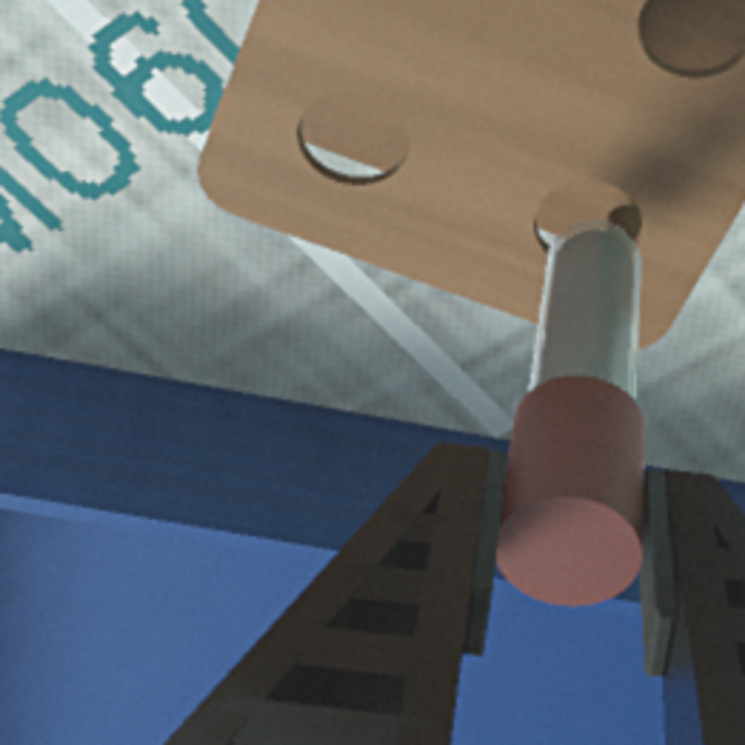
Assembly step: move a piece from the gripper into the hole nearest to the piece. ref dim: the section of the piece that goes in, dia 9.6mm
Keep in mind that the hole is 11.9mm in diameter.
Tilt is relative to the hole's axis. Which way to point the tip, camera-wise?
Toward the camera.
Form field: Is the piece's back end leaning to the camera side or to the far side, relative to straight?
The back end leans 2° to the camera side.
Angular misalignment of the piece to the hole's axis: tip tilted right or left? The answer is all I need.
right
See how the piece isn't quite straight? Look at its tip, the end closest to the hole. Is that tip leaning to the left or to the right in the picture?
Right
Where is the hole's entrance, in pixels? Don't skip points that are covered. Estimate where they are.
[588, 226]
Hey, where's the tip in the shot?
[595, 254]
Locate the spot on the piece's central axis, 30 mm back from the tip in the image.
[574, 477]
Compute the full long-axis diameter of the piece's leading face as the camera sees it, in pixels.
83 px
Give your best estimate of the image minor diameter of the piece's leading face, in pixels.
68 px
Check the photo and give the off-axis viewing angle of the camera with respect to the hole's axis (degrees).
38°
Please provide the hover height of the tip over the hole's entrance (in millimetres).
5 mm
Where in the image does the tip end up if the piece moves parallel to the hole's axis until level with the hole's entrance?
[596, 223]
